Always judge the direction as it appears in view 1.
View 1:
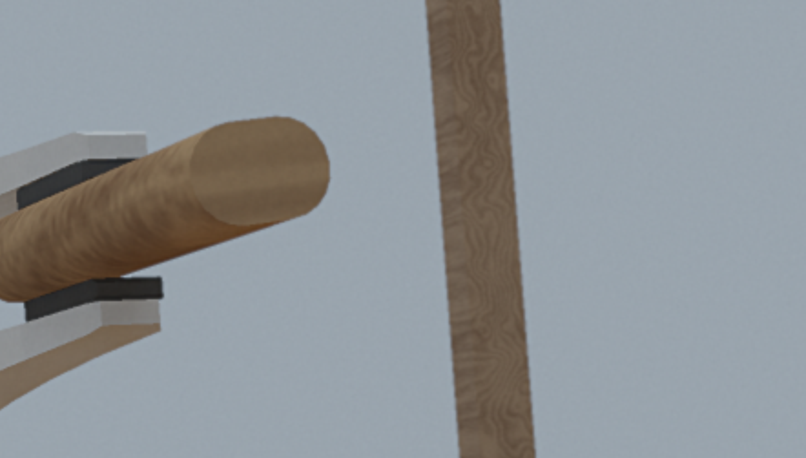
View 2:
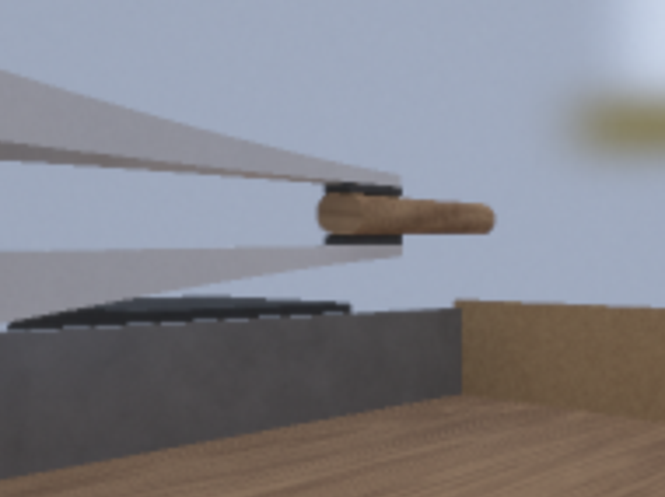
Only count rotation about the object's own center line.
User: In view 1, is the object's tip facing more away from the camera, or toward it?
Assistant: toward

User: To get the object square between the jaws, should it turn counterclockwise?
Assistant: no

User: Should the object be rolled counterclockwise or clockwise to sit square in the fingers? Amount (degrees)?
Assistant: clockwise, 5°
